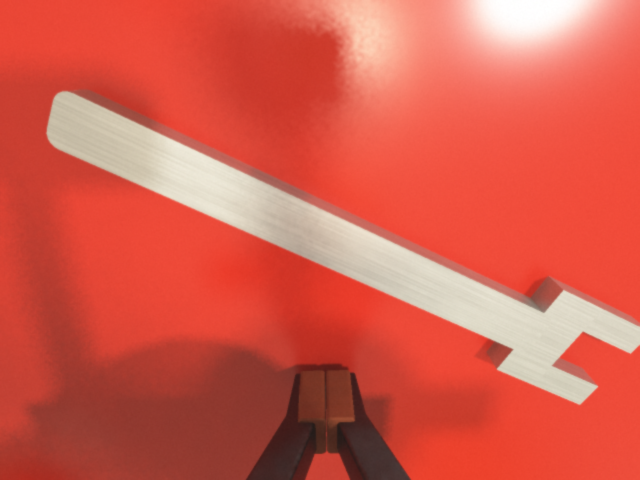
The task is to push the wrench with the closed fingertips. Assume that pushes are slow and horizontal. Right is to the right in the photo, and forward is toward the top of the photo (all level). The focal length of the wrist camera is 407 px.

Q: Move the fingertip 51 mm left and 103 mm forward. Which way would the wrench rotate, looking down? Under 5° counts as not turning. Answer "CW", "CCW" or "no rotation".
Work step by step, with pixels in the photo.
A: The push goes from (325, 386) to (135, 87).
In the photo, it goes mostly up.
The center of mass is at (394, 265).
The push's line passes left of the center of mass.
Pushing up, left of the center of mass, turns it clockwise.
Answer: CW

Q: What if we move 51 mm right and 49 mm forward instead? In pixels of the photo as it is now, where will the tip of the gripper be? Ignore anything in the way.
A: (486, 267)
